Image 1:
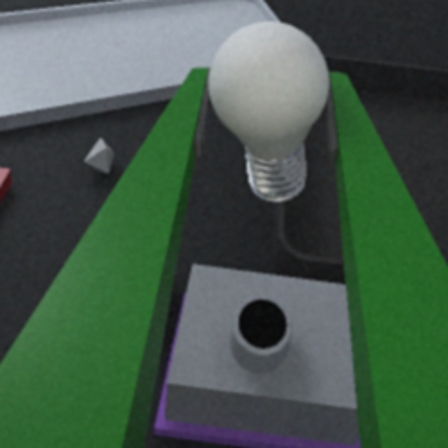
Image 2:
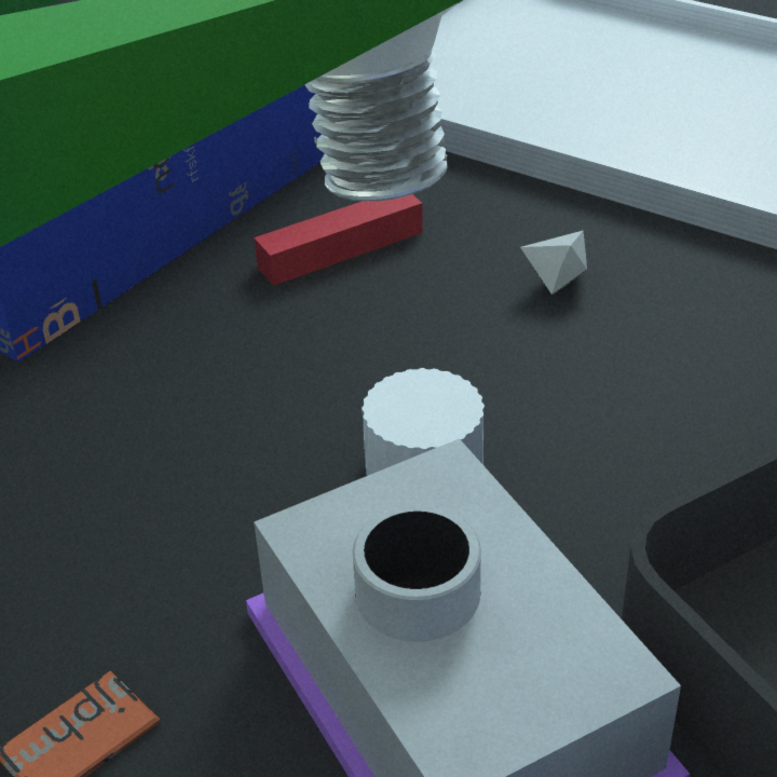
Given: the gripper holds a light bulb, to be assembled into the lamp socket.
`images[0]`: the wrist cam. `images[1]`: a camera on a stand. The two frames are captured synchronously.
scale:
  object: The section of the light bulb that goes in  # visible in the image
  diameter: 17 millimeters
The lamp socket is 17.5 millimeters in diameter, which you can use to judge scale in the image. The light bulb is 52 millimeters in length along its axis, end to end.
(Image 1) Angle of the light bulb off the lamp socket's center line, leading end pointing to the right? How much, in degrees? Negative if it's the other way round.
11

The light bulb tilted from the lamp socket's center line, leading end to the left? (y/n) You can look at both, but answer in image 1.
no

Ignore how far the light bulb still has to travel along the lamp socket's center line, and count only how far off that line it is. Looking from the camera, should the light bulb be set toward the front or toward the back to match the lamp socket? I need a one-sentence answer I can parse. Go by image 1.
It should be set toward the back.

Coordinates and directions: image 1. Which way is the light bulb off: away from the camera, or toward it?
toward

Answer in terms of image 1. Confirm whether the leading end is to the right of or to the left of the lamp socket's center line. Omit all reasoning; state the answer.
left

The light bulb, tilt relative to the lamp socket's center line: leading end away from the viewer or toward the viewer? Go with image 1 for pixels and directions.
away

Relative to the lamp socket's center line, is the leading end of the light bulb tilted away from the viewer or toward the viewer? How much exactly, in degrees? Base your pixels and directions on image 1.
away, 2°
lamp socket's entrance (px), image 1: [262, 322]
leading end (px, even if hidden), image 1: [277, 180]
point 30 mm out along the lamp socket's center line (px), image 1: [272, 266]
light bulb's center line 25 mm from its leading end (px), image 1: [271, 115]
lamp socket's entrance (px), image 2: [416, 549]
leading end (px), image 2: [386, 176]
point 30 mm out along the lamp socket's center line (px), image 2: [413, 412]
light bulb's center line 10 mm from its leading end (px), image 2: [375, 104]
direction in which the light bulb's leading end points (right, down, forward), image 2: [0.14, 0.84, 0.52]
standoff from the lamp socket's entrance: 69.9 mm
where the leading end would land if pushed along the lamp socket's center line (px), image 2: [400, 540]
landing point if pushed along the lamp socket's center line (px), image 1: [253, 325]

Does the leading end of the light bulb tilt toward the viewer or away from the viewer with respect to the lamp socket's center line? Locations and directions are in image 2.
toward

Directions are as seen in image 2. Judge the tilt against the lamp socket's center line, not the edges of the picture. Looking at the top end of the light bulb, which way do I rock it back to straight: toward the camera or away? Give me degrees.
Toward the camera, 9°
